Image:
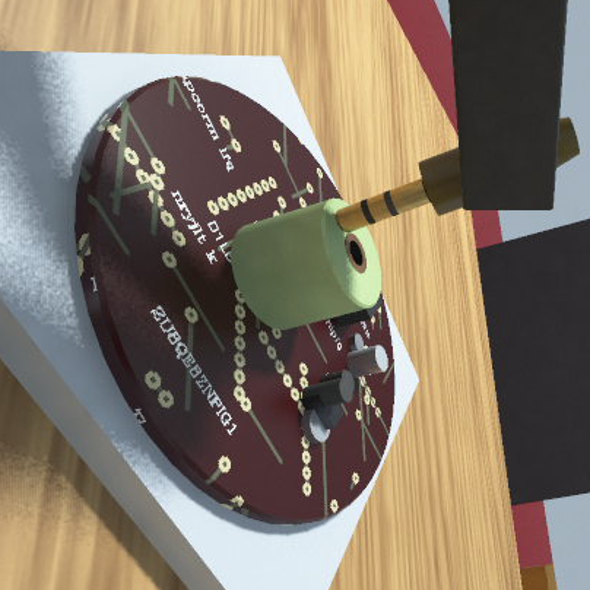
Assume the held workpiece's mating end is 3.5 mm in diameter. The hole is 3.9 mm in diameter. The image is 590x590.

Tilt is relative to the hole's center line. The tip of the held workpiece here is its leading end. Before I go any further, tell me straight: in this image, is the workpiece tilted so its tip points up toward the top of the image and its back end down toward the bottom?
No

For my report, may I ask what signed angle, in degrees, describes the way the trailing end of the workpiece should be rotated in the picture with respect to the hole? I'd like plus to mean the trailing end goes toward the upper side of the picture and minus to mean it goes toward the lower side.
-4°

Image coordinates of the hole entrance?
[356, 253]

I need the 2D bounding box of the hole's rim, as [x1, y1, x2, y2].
[349, 240, 362, 265]

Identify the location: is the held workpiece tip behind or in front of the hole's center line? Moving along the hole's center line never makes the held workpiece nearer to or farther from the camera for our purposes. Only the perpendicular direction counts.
In front

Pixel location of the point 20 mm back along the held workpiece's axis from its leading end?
[469, 174]

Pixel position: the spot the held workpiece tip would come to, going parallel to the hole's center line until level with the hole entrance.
[337, 223]

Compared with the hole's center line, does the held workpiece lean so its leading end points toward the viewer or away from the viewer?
Toward

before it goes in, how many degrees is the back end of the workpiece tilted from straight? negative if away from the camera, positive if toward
-7°

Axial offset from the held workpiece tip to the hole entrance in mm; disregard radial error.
0 mm

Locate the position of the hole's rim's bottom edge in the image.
[360, 265]

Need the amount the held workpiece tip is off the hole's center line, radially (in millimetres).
5
